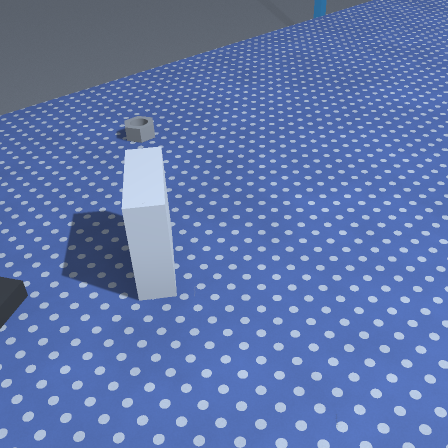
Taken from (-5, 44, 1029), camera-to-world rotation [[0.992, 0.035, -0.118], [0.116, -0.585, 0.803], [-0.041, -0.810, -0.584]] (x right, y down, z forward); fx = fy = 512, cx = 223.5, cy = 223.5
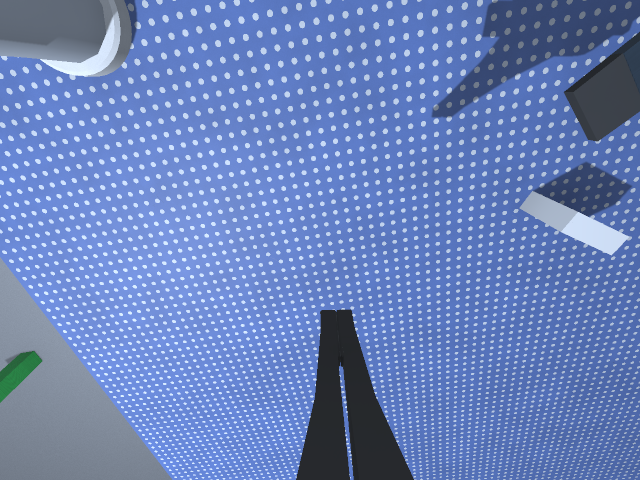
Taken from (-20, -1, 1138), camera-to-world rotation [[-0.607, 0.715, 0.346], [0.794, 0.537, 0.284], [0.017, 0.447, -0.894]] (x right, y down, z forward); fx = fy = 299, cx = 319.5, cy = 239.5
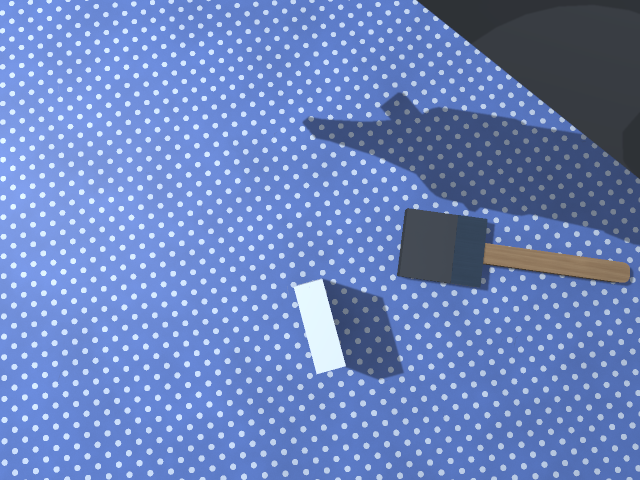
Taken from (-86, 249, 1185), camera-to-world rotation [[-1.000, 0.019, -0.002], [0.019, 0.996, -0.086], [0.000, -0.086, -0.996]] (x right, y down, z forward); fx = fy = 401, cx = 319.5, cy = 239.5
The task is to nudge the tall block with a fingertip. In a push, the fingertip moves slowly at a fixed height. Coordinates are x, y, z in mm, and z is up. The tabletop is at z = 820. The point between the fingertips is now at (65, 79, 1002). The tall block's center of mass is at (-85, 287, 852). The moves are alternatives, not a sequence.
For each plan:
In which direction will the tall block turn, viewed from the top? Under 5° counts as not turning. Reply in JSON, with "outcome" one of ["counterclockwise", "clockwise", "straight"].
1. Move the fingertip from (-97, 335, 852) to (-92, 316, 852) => {"outcome": "straight"}
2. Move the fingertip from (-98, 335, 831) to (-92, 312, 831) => {"outcome": "straight"}
